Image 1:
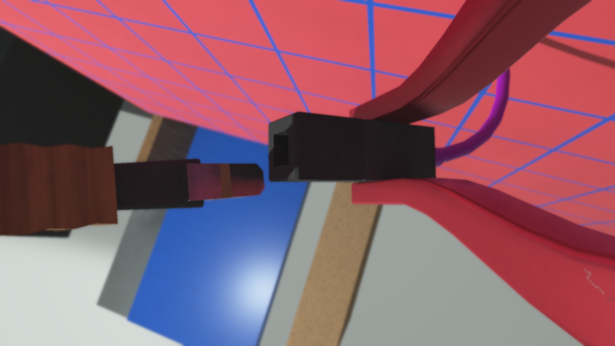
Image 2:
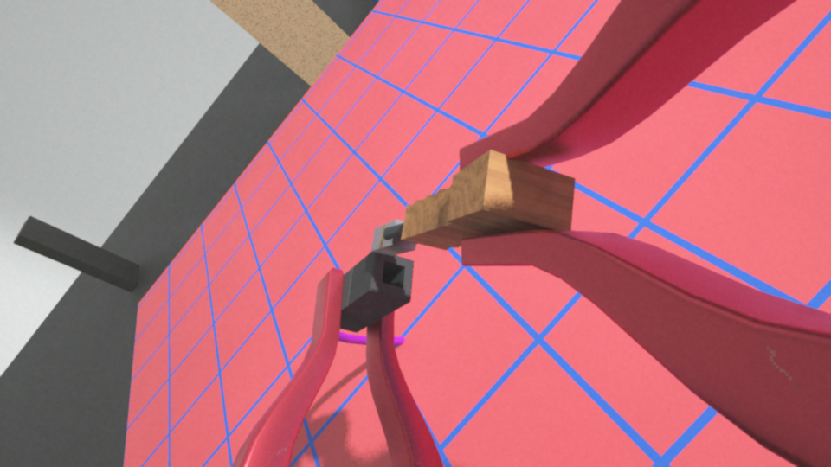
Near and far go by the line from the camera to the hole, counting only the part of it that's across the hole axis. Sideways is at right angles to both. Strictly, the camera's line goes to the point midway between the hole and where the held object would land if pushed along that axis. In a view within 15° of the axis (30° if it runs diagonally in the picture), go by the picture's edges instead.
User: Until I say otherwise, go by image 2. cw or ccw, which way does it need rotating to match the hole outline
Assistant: cw
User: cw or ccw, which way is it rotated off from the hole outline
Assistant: ccw
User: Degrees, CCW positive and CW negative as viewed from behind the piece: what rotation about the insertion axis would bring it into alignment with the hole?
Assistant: -4.1°
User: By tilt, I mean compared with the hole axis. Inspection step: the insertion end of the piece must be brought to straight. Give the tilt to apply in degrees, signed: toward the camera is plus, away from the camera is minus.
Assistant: 14.9°
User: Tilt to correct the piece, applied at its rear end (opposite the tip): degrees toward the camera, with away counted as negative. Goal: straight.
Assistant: -14.9°
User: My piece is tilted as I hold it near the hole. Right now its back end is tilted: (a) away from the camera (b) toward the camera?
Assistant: b
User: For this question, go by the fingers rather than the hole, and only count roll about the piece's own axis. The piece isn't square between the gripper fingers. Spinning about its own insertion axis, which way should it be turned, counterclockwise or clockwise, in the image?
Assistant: counterclockwise
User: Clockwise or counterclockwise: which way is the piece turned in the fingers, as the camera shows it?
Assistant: clockwise
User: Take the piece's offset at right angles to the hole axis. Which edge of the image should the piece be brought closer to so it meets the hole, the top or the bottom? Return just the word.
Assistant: bottom
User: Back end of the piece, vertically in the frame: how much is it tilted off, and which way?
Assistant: 8.7°, down
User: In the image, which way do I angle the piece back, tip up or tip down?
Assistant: Tip down
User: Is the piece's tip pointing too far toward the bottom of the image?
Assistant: No
